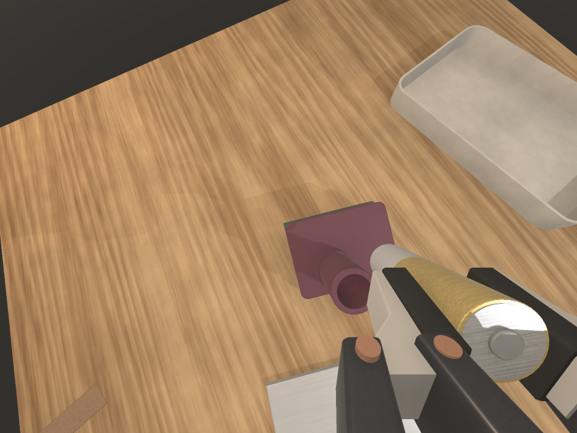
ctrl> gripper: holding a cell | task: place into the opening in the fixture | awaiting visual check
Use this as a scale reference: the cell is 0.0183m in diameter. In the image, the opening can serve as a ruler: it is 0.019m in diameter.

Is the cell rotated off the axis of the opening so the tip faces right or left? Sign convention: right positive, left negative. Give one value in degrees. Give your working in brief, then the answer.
Tip at [388, 261]
50 mm back along its center line: [455, 308]
If it were straight, that would be at [471, 301]
The difference has a component of 15.4 px left
At about 3.62 px/mm, that's 15.4 / 3.62 = 4.3 mm
Its rear end leans asin(4.3 / 50) = 5° that way, so its tip points right
Final answer: 5
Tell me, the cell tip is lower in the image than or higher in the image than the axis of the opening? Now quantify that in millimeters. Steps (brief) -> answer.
Tip at [388, 261], opening at [354, 291]
Gap along the axis ≈ 6.9 mm
Pushed straight in, it lands at [382, 258]
Its miss has a component of 32.7 px up in the image
Scale that way ≈ 1.86 px/mm
Offset = 32.7 / 1.86 = 17.6 mm
Final answer: 17.6 mm higher
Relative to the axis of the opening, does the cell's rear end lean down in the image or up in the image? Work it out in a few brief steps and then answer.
Tip at [388, 261]
50 mm back along its center line: [455, 308]
If it were straight, that would be at [471, 301]
The difference has a component of 6.8 px down in the image
At about 3.6 px/mm, that's 6.8 / 3.6 = 1.9 mm
Its rear end leans asin(1.9 / 50) = 2° that way, so its tip points up in the image
Final answer: down
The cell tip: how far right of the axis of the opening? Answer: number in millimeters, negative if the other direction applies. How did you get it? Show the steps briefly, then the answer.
Tip at [388, 261], opening at [354, 291]
Gap along the axis ≈ 6.9 mm
Pushed straight in, it lands at [382, 258]
Its miss has a component of 27.8 px right
Scale that way ≈ 1.87 px/mm
Offset = 27.8 / 1.87 = 14.9 mm
Final answer: 14.9
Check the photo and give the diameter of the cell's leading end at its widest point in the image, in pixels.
38
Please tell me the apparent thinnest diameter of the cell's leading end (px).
36
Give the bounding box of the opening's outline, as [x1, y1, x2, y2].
[337, 274, 372, 309]
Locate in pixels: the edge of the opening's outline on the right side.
[372, 291]
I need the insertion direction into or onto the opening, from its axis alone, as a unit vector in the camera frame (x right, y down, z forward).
[0.00, -0.02, 1.00]
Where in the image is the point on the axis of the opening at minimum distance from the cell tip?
[358, 296]
